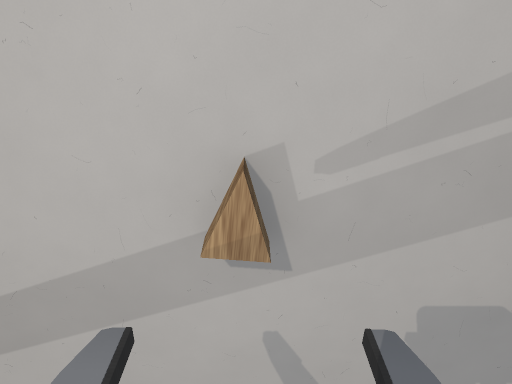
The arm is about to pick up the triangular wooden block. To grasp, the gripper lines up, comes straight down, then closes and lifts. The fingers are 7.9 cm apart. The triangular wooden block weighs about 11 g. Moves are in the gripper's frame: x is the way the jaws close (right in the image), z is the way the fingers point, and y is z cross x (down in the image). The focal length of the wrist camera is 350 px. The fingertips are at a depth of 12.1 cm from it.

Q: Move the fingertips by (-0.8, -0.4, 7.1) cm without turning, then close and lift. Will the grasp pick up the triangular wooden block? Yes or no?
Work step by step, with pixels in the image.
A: Open fingertips: (158, 221) and (309, 223)
Their height above the table: 1.1 cm
Way in: clear.
The fingers overlap it by 1.0 cm from their tips.
Width at the pads: 2.6 cm
Once gripped, the pads press on it about 20° from head-on.
Weight: about 11 g
Center of mass: (238, 222), 0.0 cm horizontally from the middle of where it's gripped
The pads can hold that.
Answer: Yes
